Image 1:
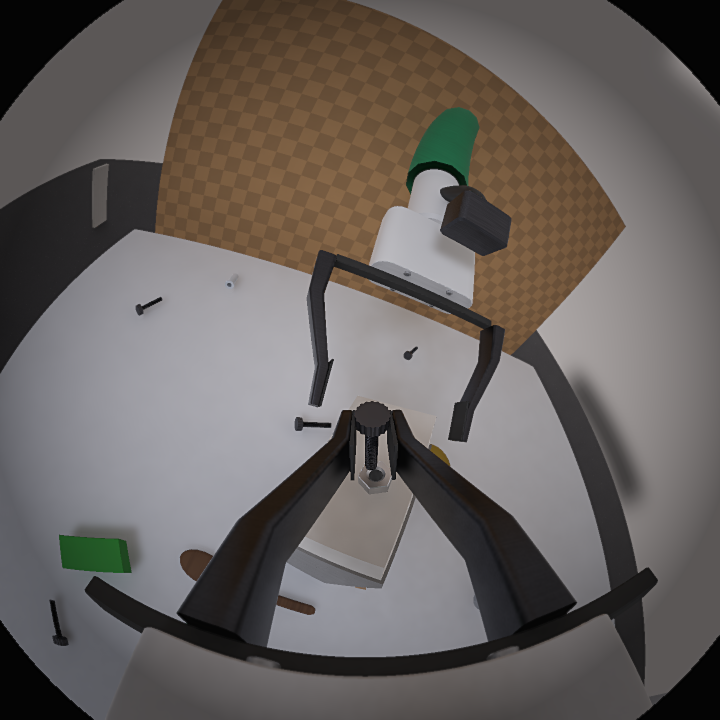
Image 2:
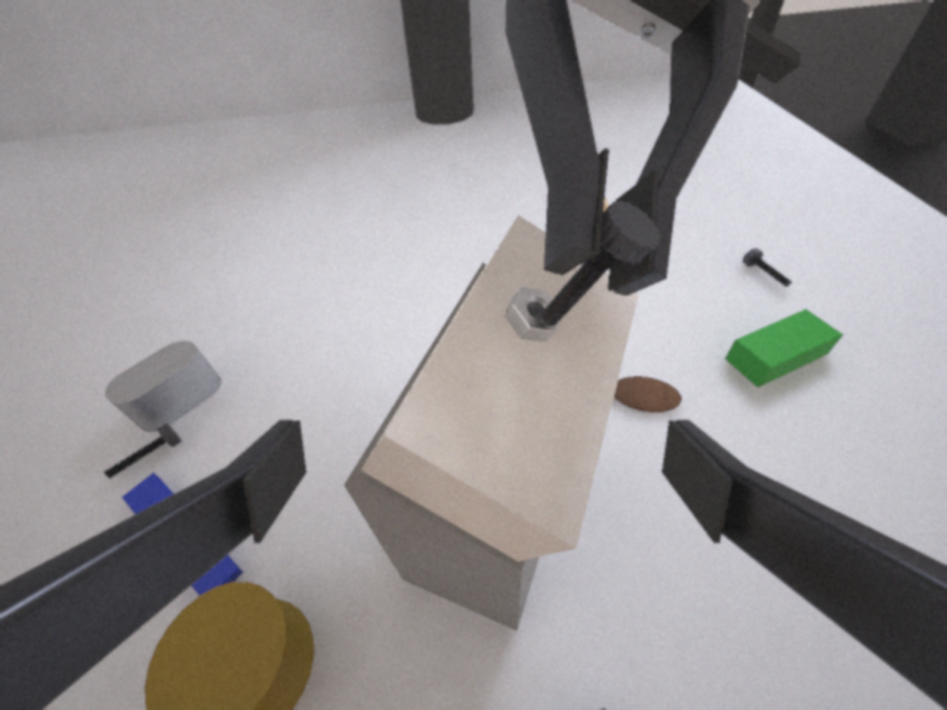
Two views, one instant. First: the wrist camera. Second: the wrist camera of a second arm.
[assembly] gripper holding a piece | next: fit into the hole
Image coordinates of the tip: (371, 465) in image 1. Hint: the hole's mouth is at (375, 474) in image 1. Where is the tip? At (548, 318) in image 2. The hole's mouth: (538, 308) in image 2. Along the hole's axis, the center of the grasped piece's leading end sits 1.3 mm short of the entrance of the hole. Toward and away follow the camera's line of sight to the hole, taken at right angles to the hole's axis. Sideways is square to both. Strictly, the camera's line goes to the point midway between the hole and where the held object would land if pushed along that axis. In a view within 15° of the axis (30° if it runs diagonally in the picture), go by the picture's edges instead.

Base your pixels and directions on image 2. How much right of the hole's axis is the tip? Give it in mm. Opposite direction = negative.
4
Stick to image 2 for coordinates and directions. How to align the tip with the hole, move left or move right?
Left
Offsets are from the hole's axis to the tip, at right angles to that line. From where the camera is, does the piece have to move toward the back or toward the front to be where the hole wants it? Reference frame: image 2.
back
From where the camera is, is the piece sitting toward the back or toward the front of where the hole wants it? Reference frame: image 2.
front
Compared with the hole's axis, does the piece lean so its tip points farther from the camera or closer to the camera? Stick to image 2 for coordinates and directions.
Closer
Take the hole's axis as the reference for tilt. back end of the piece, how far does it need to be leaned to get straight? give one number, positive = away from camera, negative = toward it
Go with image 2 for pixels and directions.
-2°
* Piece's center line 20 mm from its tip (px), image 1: (371, 442)
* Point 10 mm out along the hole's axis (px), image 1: (376, 462)
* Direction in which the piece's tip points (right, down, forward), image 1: [0.00, 0.78, 0.62]
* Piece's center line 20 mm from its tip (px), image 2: (587, 275)
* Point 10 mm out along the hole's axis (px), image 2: (556, 289)
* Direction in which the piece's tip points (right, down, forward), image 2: [-0.38, 0.51, 0.77]
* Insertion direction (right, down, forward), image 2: [-0.38, 0.47, 0.80]
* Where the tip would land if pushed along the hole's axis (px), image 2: (546, 321)
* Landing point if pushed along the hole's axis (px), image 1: (371, 467)
